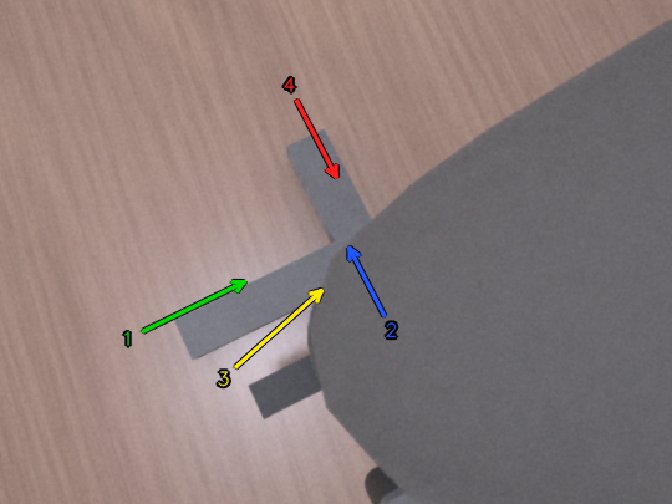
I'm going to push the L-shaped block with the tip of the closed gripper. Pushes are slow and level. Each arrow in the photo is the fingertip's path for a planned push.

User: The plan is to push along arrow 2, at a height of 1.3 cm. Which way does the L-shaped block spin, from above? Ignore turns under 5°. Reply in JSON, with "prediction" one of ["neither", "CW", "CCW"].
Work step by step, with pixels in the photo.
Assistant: The push goes from (383, 315) to (349, 248).
In the photo, it goes mostly up.
The center of mass is at (299, 256).
The push's line passes right of the center of mass.
Pushing up, right of the center of mass, turns it counterclockwise.
Answer: {"prediction": "CCW"}
